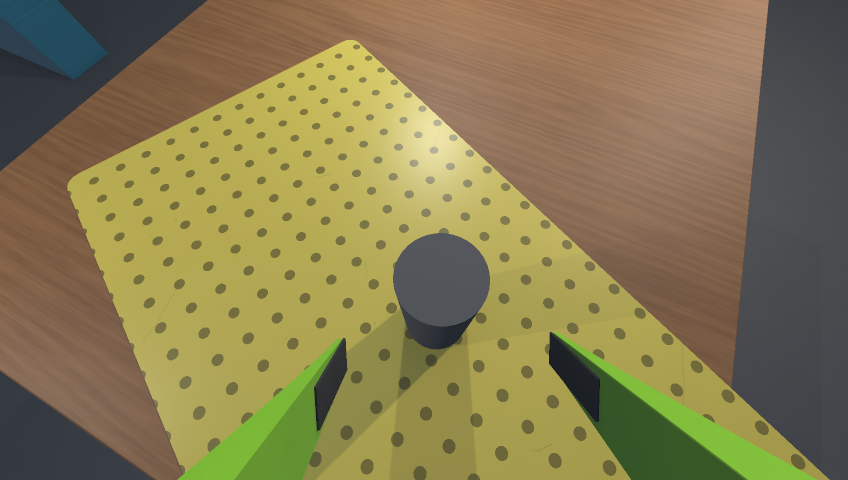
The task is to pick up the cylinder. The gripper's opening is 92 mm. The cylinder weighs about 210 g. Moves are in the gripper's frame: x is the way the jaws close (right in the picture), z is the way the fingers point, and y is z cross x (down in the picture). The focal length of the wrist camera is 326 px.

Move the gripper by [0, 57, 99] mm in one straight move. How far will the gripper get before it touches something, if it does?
All the way

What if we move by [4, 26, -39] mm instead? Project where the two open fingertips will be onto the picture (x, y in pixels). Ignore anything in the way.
[335, 477] and [603, 469]

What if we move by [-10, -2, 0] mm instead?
[325, 350] and [528, 344]
